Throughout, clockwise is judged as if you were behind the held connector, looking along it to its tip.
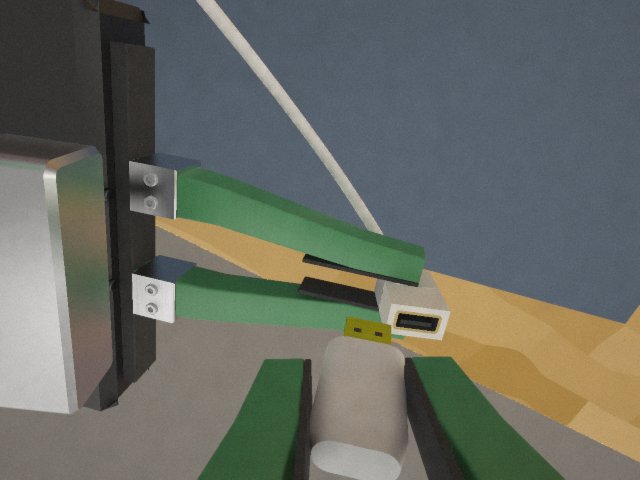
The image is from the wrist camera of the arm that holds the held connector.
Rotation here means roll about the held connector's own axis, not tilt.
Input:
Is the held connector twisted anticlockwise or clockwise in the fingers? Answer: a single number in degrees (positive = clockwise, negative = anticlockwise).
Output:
8.5

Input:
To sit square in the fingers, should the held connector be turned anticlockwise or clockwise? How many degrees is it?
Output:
anticlockwise, 8.5°
